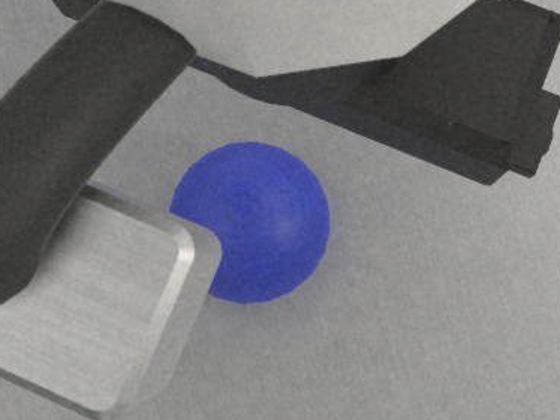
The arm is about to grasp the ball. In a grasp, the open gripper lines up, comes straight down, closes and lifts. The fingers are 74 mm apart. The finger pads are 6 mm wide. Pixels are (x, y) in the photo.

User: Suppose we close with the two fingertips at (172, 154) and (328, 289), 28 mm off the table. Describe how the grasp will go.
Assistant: It's held firmly, and lifts cleanly.
